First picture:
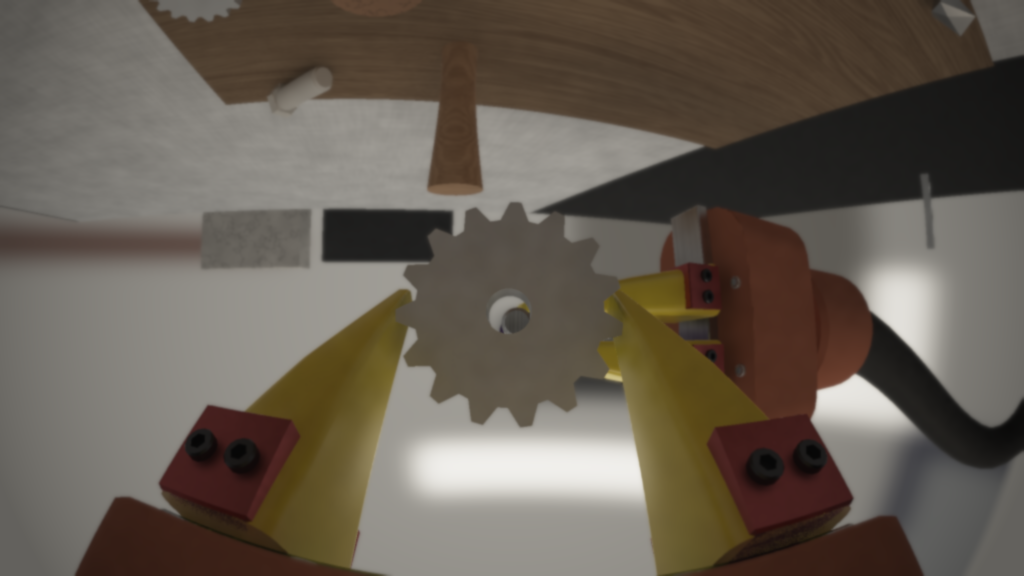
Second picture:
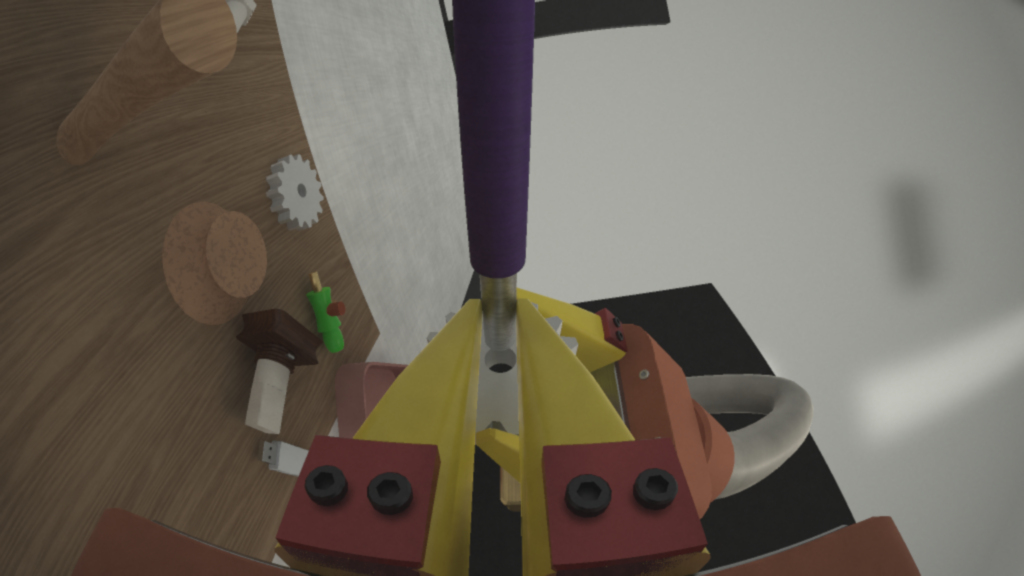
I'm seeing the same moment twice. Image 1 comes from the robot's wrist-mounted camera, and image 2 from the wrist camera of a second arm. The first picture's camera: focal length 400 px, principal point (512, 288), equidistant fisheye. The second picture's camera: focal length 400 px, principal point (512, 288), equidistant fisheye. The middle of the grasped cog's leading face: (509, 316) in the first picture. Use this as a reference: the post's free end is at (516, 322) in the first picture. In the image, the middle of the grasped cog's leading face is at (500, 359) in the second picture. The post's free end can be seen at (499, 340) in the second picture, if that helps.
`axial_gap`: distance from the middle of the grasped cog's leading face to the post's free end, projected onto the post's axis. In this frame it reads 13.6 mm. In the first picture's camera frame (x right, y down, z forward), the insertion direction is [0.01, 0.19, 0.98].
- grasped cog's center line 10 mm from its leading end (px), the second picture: (500, 374)
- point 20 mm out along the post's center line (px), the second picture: (500, 373)
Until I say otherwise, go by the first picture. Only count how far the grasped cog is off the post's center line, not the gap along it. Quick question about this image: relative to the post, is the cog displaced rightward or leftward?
It's displaced leftward.
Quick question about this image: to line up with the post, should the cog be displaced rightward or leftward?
It should be displaced rightward.
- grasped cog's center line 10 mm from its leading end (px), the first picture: (508, 311)
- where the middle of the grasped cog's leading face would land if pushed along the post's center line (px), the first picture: (510, 321)
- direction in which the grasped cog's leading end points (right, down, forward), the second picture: [0.01, -0.68, -0.74]
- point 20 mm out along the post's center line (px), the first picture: (516, 313)
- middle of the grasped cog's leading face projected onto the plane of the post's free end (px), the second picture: (499, 335)
